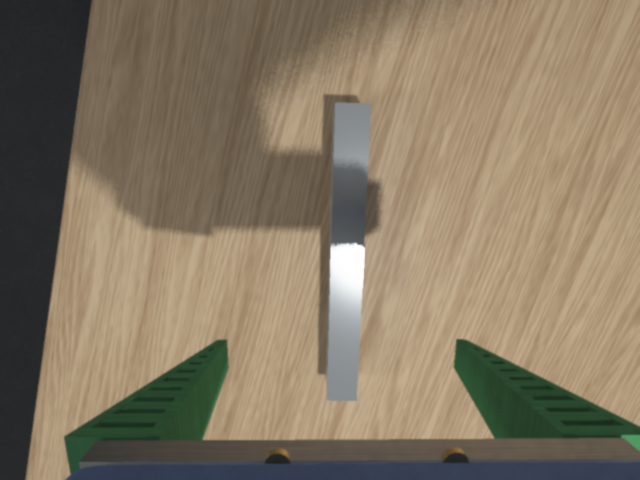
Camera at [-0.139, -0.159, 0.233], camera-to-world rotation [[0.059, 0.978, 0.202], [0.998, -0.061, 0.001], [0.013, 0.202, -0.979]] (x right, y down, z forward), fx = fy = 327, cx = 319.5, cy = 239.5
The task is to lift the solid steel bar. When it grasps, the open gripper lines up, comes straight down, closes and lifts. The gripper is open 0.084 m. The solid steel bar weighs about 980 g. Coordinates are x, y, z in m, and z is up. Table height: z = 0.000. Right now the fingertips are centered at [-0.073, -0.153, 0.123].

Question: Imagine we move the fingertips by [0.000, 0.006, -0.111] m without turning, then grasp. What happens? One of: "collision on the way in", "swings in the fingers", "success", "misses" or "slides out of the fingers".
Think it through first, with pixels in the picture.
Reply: Open fingertips: [277, 266] and [397, 267]
Their height above the table: 0.012 m
Way in: clear.
The fingers overlap it by 0.018 m from their tips.
Width at the pads: 0.021 m
Once gripped, the pads press on it head-on.
Weight: about 980 g
Center of mass: [344, 259], 0.006 m horizontally from the middle of where it's gripped
The pads can hold that.
Answer: success

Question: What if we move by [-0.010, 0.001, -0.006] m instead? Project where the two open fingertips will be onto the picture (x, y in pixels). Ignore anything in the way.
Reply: [231, 320] and [451, 320]

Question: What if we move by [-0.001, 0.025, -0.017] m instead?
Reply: [297, 326] and [496, 326]

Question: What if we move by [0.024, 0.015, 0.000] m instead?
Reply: [275, 407] and [493, 406]

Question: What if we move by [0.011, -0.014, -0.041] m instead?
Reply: [224, 330] and [393, 330]

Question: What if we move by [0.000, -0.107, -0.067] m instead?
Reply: [70, 301] and [219, 301]

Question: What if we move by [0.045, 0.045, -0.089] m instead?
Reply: [339, 338] and [465, 338]

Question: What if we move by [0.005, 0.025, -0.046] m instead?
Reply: [301, 310] and [466, 310]
